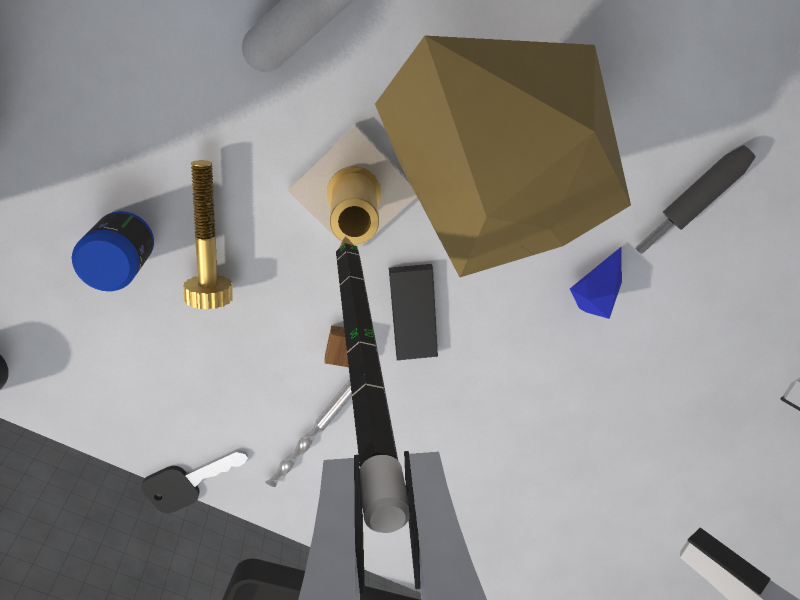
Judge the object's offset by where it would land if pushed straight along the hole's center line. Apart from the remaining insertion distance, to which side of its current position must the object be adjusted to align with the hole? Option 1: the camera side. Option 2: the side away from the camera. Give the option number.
1
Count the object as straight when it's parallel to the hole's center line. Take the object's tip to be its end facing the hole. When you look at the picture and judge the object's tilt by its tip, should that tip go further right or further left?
The tip should go further right.
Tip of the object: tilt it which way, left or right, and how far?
3° to the right
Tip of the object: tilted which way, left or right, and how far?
3° to the left
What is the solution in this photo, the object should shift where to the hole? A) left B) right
B
